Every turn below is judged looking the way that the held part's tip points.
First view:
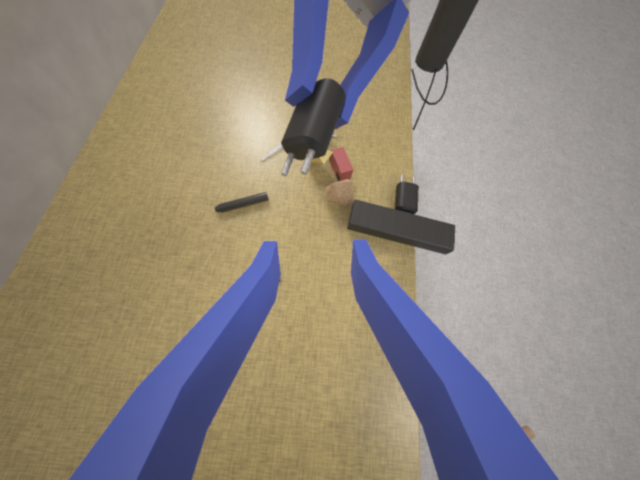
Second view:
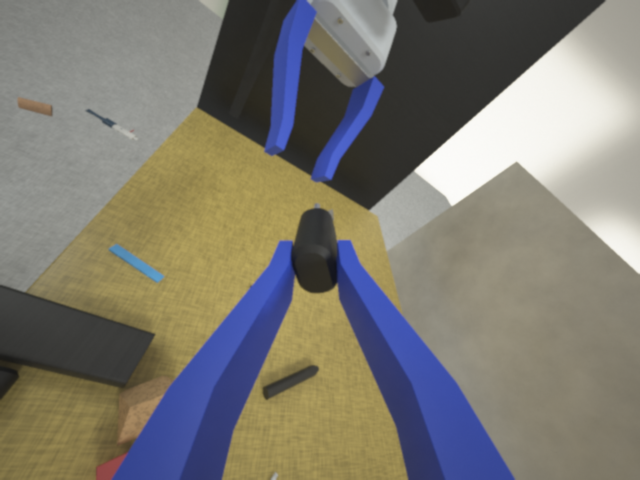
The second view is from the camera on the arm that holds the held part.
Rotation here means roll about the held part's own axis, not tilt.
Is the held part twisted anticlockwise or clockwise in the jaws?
Anticlockwise
